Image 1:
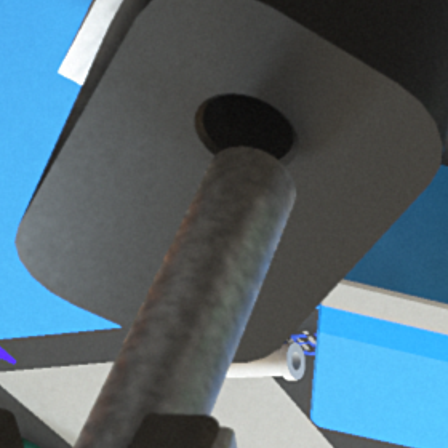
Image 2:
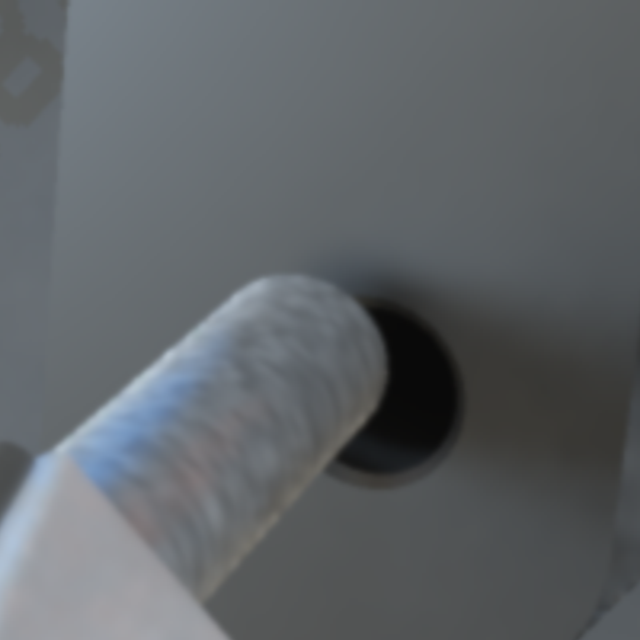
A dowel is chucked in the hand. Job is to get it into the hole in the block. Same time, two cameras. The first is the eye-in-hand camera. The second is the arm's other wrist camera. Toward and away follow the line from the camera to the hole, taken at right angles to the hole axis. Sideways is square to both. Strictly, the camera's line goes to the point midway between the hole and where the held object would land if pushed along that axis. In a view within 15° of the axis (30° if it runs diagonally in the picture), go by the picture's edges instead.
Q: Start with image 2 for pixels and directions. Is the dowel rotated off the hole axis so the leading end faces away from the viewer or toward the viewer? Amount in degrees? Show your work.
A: Leading end at (302, 356)
20 mm back along its center line: (184, 472)
If it were straight, that would be at (153, 427)
The difference has a component of 2.5 px toward the viewer
At about 17.53 px/mm, that's 2.5 / 17.53 = 0.1 mm
Its tail end leans asin(0.1 / 20) = 0° that way
Answer: 0°
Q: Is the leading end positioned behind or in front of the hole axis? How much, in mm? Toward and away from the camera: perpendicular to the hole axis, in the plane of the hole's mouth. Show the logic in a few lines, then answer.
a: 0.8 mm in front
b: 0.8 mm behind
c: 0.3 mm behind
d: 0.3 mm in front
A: Image 2: leading end at (302, 356), hole at (369, 393)
Image 1: leading end at (253, 181), hole at (246, 133)
Let g be the gap along the axis, d the offset away from image 2's camera, and s the offset downward in image 2
s ≈ -3.7 mm
In image 2 it looks 2.3 mm out along the axis: 0.41 g + 0.91 d + 0.02 s = 2.3
In image 1 it looks 4.9 mm out along the axis: 0.71 g - 0.3 d - 0.64 s = 4.9
Solving: g = 3.9 mm, d = 0.8 mm
Answer: b
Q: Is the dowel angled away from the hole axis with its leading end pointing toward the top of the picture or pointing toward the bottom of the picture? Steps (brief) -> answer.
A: Leading end at (302, 356)
20 mm back along its center line: (184, 472)
If it were straight, that would be at (153, 427)
The difference has a component of 55.0 px toward the bottom of the picture
At about 19.62 px/mm, that's 55.0 / 19.62 = 2.8 mm
Its tail end leans asin(2.8 / 20) = 8° that way, so its leading end points toward the top of the picture
Answer: Up
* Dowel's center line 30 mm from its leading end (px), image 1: (177, 354)
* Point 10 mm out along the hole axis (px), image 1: (226, 194)
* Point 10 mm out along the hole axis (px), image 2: (305, 428)
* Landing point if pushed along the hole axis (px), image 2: (328, 344)
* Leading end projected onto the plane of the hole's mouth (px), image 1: (260, 158)
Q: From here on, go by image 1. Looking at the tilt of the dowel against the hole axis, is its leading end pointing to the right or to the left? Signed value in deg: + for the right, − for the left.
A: 4
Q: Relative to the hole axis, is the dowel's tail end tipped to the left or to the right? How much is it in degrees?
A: Left, 4°
